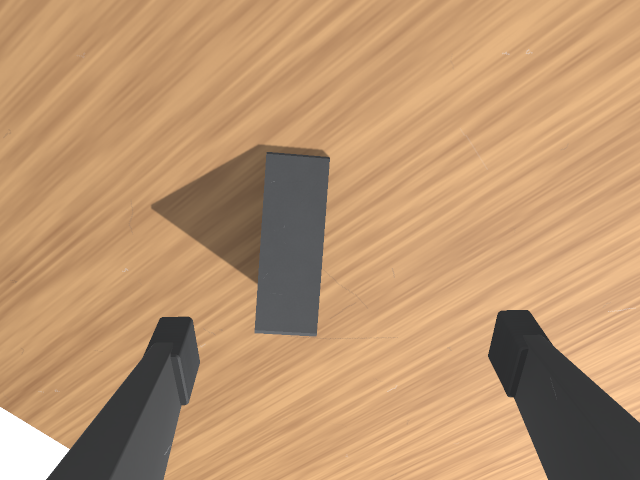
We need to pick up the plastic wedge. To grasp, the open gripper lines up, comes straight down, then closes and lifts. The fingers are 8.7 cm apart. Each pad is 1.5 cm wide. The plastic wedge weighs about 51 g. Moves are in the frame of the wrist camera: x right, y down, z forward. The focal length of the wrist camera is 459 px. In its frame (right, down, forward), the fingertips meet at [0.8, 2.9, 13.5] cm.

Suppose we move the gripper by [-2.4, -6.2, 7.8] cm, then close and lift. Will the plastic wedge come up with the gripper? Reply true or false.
false

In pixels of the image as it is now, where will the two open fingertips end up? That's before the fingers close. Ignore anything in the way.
[191, 169] and [378, 166]

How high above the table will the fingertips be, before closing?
1.7 cm

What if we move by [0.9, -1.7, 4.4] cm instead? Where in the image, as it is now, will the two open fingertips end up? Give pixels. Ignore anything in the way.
[249, 271] and [472, 267]

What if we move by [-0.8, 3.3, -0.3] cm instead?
[166, 459] and [468, 451]

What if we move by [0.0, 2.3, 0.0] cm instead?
[196, 419] and [491, 412]

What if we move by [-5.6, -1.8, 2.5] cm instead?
[54, 273] and [305, 269]

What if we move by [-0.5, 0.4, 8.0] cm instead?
[233, 310] and [418, 306]
